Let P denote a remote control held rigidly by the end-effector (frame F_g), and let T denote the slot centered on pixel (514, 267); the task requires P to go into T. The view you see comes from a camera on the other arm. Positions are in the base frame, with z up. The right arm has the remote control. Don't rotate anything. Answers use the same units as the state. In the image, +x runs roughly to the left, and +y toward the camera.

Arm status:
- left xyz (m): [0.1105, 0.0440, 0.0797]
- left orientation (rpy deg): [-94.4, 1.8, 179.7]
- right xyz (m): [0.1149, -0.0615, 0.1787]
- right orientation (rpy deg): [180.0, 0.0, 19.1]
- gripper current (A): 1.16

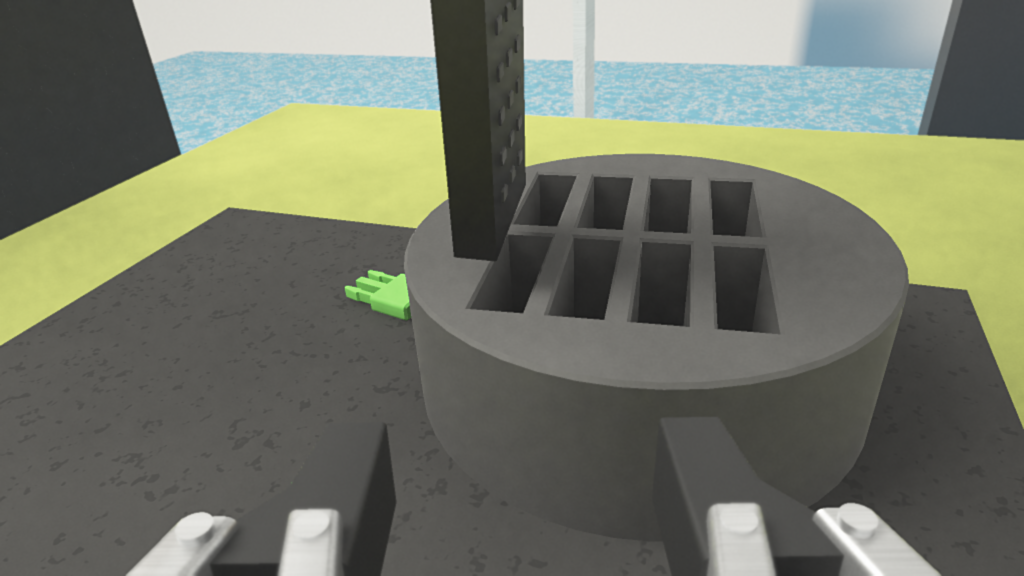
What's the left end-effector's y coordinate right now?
0.0440

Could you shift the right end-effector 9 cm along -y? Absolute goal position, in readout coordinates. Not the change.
[0.1149, -0.1515, 0.1787]
